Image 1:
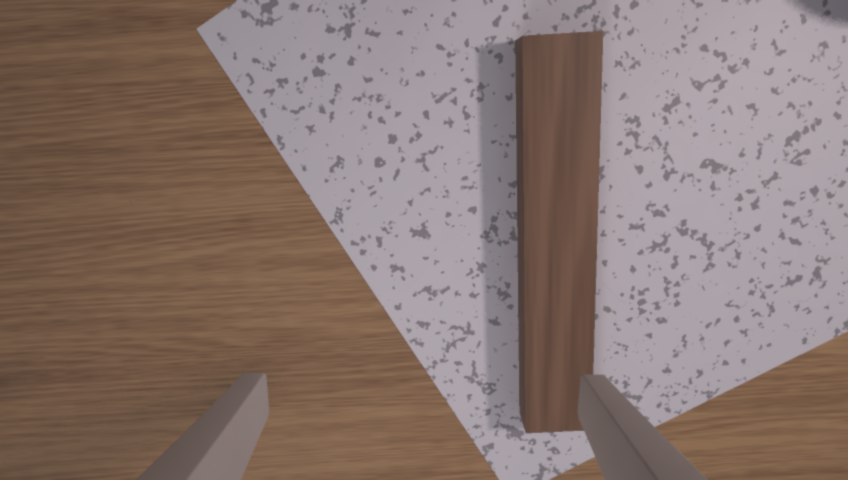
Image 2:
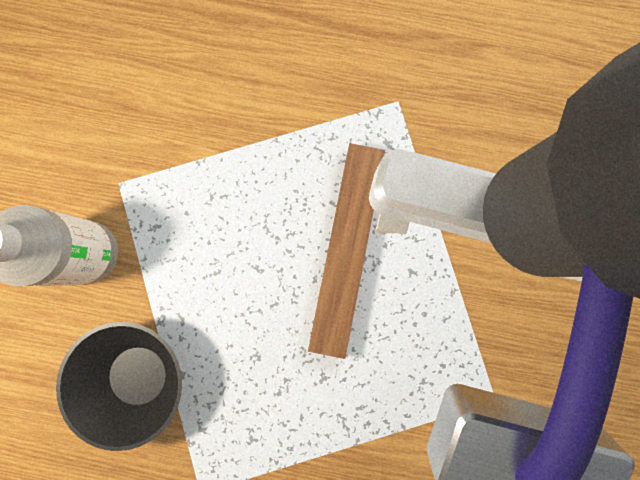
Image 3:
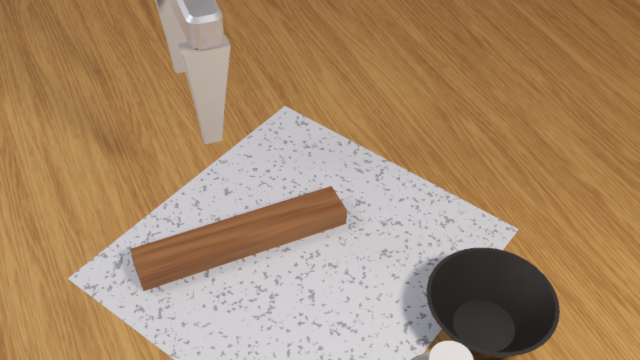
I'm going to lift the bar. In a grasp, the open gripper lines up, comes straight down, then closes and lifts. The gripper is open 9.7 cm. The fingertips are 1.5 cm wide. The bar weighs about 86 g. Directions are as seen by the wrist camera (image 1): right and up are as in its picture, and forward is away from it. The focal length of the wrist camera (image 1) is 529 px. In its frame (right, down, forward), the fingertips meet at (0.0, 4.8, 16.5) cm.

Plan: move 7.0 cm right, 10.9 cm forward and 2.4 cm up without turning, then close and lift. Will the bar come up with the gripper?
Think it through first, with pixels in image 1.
Open fingertips: (464, 284) and (651, 285)
Their height above the table: 1.1 cm
Way in: clear.
The fingers overlap it by 0.9 cm from their tips.
Width at the pads: 3.6 cm
Once gripped, the pads press on it head-on.
Weight: about 86 g
Center of mass: (555, 247), 2.1 cm horizontally from the middle of where it's gripped
The pads can hold that.
Answer: Yes.
